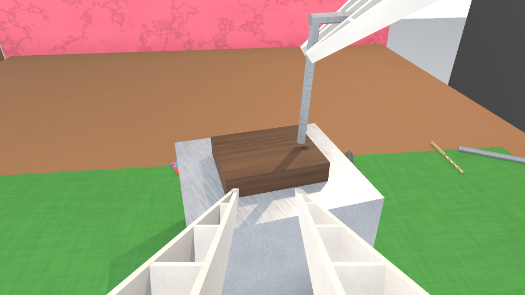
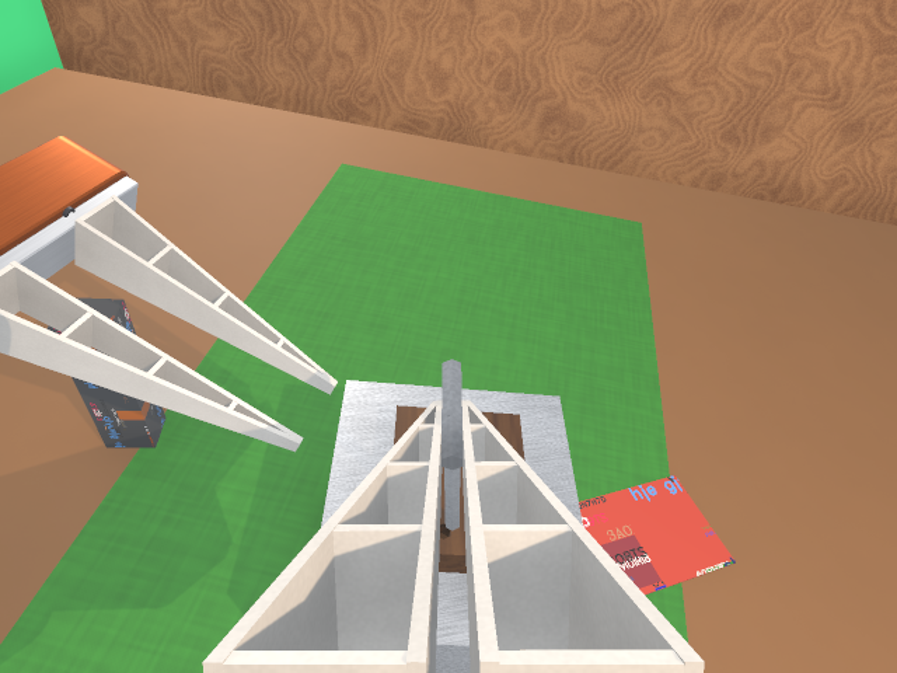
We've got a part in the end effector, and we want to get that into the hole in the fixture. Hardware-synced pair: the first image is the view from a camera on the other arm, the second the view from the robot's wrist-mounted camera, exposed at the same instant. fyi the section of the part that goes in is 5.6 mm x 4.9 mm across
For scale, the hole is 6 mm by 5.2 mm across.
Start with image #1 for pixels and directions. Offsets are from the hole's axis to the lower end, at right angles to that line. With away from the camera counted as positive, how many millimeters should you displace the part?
-2 mm

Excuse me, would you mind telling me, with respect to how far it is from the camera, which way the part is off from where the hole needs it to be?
Too far from the camera

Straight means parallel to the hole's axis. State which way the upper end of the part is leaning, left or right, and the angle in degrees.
Right, 3 degrees

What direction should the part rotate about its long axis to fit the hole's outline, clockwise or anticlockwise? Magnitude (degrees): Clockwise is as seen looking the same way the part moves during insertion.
0 deg

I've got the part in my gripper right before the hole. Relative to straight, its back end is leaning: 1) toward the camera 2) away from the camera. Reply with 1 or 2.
1

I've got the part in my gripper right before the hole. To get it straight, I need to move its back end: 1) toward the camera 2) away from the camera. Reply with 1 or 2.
2
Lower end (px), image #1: [301, 142]
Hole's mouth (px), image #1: [304, 148]
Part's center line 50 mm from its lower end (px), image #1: [309, 68]
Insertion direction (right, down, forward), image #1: [0.00, 0.86, 0.52]
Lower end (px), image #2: [452, 523]
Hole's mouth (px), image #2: [443, 531]
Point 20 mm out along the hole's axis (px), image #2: [449, 501]
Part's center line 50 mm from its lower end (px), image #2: [452, 436]
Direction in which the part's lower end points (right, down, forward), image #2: [0.01, 0.72, 0.69]
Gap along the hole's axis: 3 mm
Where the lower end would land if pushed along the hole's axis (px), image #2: [451, 528]
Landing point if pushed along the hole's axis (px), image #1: [300, 146]

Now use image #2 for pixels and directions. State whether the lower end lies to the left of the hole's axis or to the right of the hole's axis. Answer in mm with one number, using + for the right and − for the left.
2
